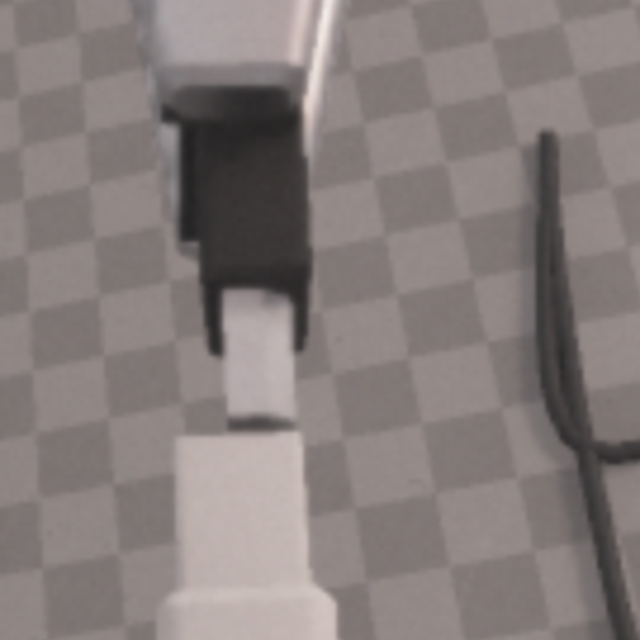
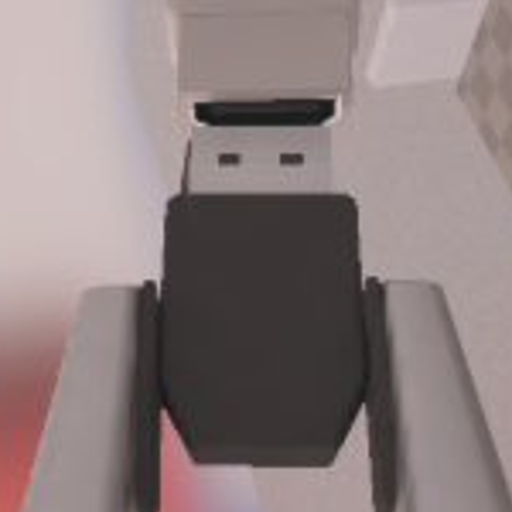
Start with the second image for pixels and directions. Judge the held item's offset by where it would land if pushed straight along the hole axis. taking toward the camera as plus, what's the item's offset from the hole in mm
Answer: -2 mm
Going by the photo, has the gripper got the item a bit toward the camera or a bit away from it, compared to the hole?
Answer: A bit away from the camera, 2 mm.
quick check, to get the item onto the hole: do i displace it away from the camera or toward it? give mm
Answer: toward the camera, 2 mm
